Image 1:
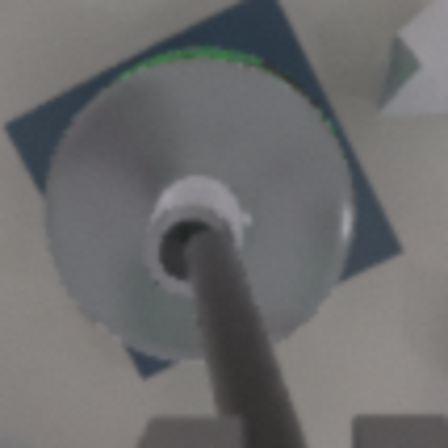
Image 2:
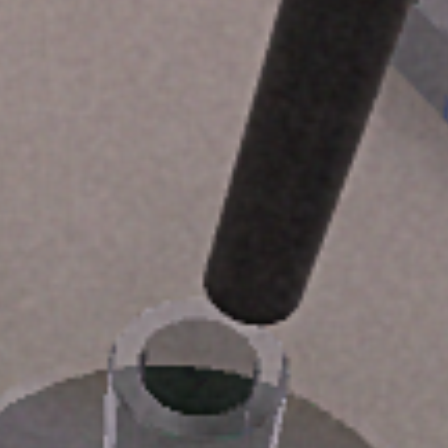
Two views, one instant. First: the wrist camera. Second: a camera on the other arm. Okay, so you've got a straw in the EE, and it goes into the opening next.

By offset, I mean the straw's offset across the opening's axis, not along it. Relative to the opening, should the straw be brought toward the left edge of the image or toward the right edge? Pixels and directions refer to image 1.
It should be brought toward the left edge.
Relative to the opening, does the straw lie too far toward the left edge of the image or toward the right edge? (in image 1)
It lies too far toward the right edge.
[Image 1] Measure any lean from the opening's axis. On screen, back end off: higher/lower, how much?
Lower, 2.6°
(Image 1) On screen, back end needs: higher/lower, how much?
Higher, 2.6°
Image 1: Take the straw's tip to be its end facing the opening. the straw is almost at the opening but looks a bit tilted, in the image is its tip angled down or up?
its tip is angled up.
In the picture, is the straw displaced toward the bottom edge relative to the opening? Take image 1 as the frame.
No
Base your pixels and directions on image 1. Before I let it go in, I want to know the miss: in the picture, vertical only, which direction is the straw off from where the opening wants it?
Up
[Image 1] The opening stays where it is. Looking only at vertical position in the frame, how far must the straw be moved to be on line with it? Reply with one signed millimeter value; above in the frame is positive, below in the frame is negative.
-1.4 mm
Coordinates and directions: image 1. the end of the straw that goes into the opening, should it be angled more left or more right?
right
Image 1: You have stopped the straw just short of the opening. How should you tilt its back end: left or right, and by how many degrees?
Left, 5.5°
